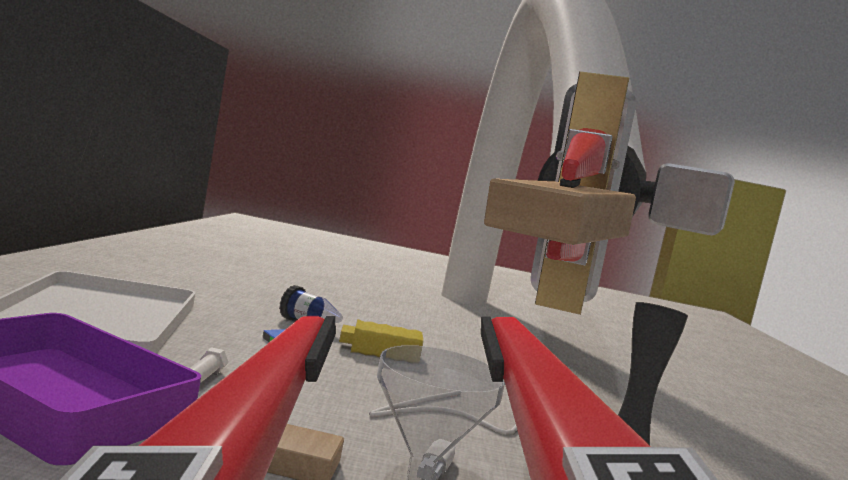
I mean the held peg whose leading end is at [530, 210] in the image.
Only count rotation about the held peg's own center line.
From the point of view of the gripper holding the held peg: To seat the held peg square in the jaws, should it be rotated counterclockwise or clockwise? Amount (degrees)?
1 degree counterclockwise

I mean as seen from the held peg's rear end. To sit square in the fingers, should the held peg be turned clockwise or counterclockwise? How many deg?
1 degree counterclockwise

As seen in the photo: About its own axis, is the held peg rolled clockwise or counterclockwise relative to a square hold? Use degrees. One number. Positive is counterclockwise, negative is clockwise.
1

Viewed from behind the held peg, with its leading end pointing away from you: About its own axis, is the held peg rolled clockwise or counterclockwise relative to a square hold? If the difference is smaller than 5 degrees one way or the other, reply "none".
none
